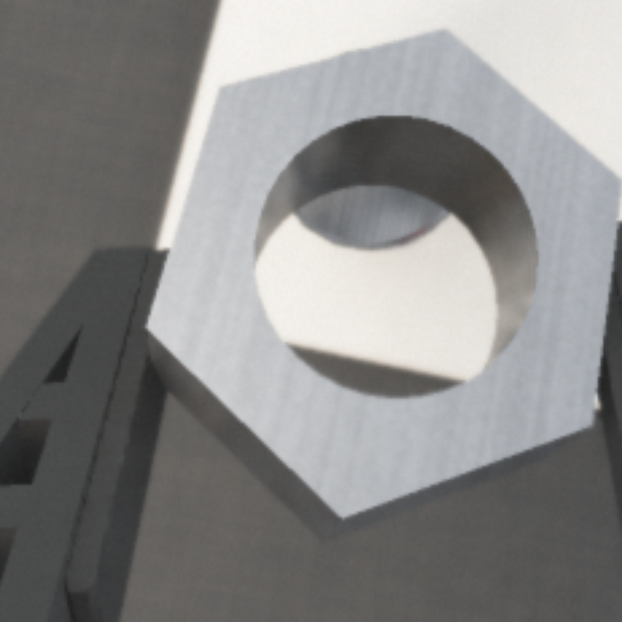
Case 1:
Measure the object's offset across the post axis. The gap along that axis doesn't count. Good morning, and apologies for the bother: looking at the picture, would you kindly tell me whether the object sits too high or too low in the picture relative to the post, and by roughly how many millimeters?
Too low, by 14.2 mm

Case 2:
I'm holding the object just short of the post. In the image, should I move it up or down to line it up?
up

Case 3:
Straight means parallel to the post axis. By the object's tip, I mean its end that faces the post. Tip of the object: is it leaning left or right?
Left.

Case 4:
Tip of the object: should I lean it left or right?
Right.

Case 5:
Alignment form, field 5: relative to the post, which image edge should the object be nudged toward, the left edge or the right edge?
Left edge

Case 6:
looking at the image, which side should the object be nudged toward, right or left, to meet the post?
left

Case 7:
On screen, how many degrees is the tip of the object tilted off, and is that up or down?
16°, down

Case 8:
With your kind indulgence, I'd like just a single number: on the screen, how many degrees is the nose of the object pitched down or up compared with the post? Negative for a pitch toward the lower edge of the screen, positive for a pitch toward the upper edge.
-16°

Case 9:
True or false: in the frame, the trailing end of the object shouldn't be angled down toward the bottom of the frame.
False
